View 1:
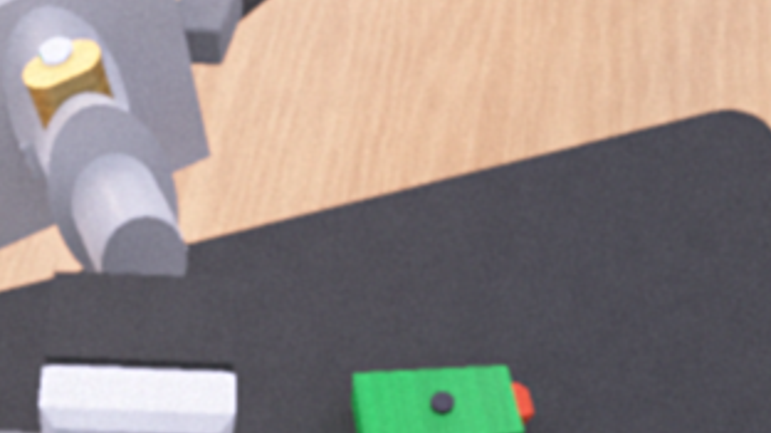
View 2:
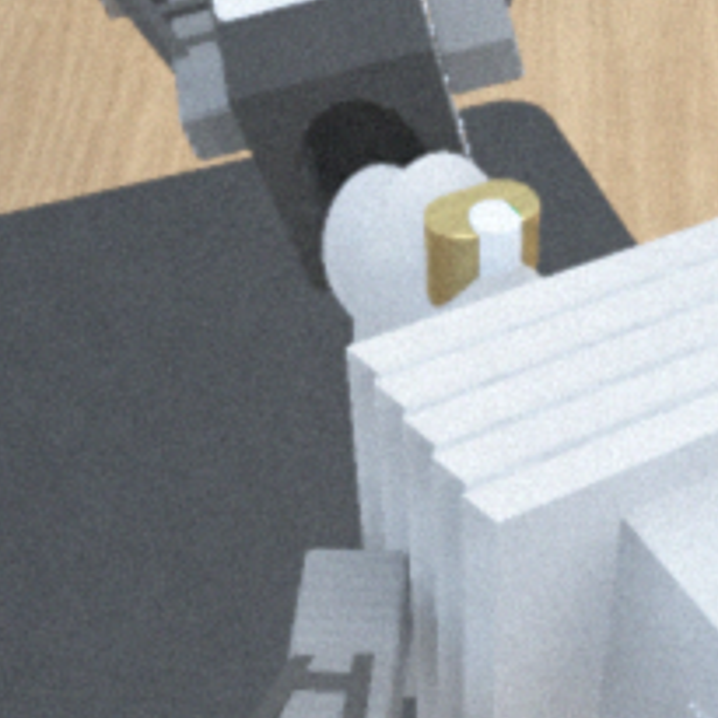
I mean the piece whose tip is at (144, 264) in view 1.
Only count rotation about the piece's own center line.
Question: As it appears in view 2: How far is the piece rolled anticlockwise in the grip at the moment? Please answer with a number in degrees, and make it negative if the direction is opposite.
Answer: -5
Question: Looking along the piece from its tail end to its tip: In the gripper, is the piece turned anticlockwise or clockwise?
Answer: Clockwise
